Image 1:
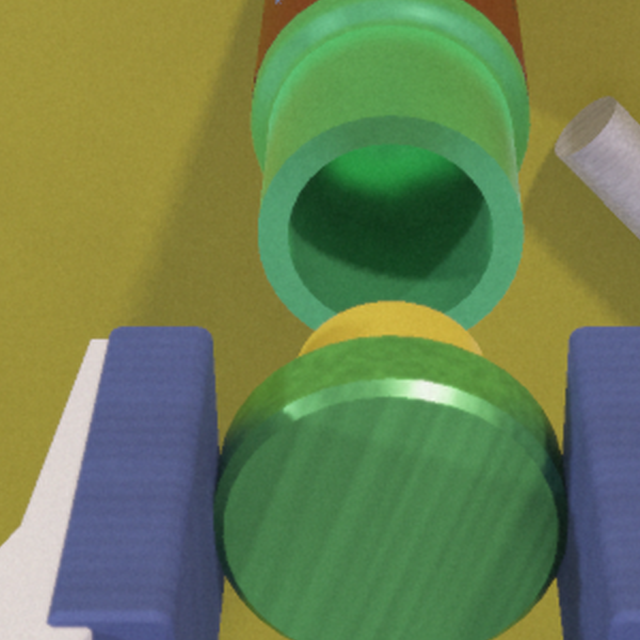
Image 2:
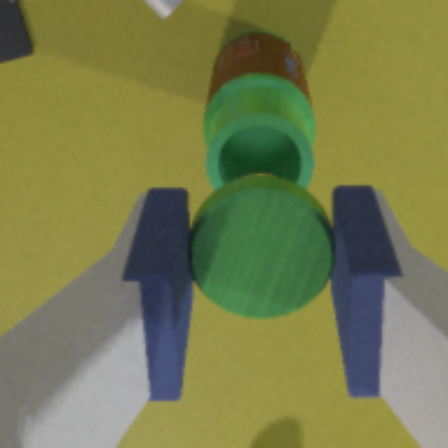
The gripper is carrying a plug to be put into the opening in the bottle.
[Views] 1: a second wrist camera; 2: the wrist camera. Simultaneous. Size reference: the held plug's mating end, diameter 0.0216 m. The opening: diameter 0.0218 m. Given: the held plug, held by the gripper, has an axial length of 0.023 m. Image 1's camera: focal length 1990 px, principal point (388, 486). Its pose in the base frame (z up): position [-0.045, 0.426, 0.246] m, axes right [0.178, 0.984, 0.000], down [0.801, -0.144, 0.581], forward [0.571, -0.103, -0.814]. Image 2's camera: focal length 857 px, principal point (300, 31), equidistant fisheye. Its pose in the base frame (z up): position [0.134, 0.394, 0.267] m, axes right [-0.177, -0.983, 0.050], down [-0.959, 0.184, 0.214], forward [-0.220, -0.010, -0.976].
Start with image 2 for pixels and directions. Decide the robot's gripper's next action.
It's lined up and straight, so push it straight in.
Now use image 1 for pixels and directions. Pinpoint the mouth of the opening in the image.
(390, 238)
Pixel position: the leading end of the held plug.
(390, 387)
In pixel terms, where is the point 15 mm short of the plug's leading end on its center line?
(390, 480)
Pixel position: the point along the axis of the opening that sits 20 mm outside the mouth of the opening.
(390, 336)
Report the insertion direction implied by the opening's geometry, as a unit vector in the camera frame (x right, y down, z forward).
[0.00, -0.58, 0.81]
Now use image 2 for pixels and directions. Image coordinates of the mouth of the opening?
(259, 164)
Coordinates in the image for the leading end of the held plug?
(260, 211)
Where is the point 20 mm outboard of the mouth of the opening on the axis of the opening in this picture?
(260, 195)
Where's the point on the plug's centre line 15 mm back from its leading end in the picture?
(261, 240)
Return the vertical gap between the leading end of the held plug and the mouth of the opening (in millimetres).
29
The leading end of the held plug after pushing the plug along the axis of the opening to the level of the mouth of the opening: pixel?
(259, 165)
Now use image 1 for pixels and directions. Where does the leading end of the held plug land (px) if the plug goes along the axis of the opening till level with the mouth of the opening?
(390, 237)
